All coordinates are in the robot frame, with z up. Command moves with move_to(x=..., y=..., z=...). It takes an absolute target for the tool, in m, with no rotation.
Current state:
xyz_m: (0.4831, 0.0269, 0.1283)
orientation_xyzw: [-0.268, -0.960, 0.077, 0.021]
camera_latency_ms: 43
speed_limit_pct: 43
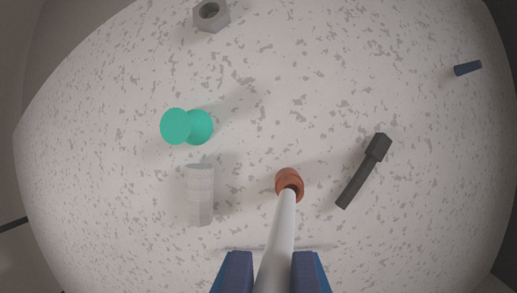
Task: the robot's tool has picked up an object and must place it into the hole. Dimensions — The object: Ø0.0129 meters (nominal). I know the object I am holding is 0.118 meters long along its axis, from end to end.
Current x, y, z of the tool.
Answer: (0.4831, 0.0269, 0.1283)
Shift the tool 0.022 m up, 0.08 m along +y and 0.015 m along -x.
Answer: move_to(x=0.4681, y=0.1069, z=0.1503)
